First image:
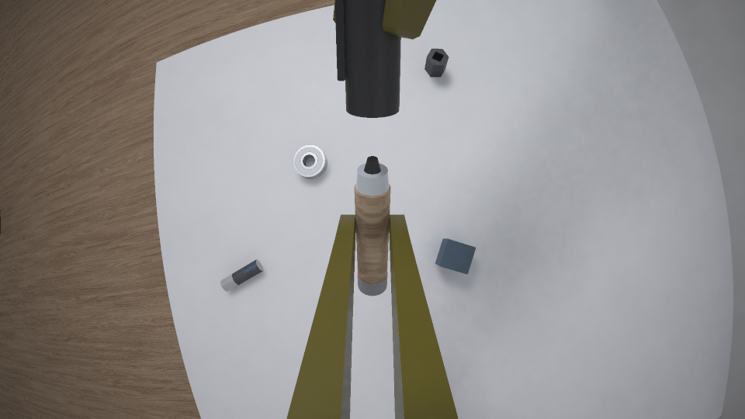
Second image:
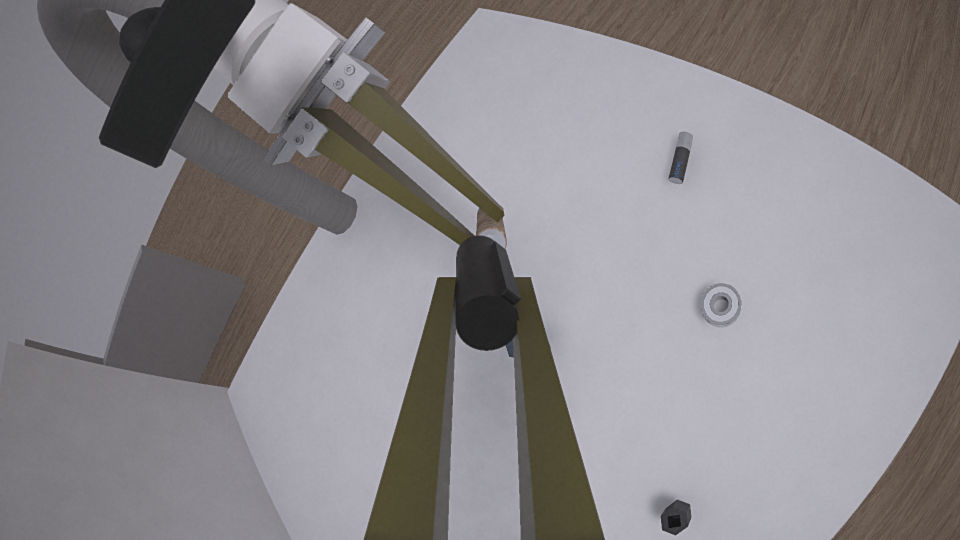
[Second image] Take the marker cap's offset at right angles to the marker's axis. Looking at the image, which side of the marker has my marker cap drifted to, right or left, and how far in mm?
Left, 5 mm

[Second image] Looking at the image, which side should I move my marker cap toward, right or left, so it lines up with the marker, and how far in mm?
Right, 5 mm

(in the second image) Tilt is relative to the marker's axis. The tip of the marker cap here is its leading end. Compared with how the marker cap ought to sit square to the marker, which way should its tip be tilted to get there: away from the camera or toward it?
Away from the camera

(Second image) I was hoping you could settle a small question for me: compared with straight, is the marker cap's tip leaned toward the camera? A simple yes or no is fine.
Yes

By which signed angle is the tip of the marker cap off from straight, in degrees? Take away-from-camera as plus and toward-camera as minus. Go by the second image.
-3°

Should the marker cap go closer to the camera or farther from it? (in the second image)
Farther

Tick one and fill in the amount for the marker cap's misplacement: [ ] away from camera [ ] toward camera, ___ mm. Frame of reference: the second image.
Toward camera, 5 mm

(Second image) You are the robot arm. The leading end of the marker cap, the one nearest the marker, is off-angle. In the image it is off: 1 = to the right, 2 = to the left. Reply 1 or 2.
2
